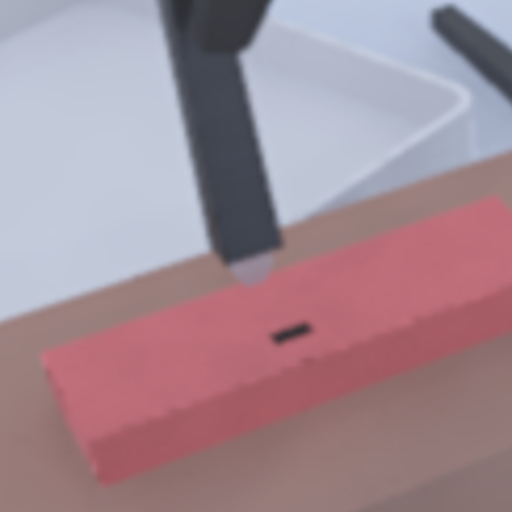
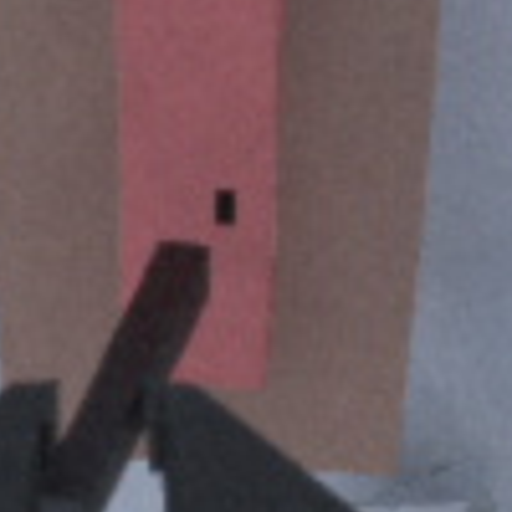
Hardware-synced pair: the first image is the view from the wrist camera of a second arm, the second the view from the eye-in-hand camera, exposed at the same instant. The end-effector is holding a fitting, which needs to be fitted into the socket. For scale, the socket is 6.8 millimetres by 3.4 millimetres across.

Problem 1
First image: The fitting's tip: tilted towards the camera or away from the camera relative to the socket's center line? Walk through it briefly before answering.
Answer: If it were straight, the fitting would be seen about 54° from end-on
It's seen about 61° from end-on
Its back end leans 61 - 54 = 7° away from the camera, so its tip points towards the camera
So: towards
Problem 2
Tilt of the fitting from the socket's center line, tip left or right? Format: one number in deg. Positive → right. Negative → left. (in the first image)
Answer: 1
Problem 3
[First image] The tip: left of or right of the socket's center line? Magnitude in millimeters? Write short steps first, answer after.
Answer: Tip at (254, 282), socket at (291, 333)
Gap along the axis ≈ 9.0 mm
Pushed straight in, it lands at (263, 325)
Its miss has a component of 26.6 px left
Scale that way ≈ 6.2 px/mm
Offset = 26.6 / 6.2 = 4.3 mm
So: left, 4.3 mm
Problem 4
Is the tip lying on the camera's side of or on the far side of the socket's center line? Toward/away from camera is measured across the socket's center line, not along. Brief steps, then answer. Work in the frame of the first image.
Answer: The first image: tip at (254, 282), socket at (291, 333)
The second image: tip at (193, 250), socket at (225, 208)
Let g be the gap along the axis, d the offset away from the first image's camera, and s the offset to the right in the first image
s ≈ -4.3 mm
In the first image it looks 9.1 mm out along the axis: 0.79 g + 0.61 d + 0.01 s = 9.1
In the second image it looks -3.9 mm across the axis (right is positive): -0.99 d + 0.14 s = -3.9
Solving: g = 9.0 mm, d = 3.3 mm
So: far side
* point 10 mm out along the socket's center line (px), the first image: (282, 284)
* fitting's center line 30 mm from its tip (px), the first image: (216, 111)
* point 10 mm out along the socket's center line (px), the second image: (220, 237)
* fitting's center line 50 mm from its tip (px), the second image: (106, 430)
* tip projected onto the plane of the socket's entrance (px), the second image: (199, 223)
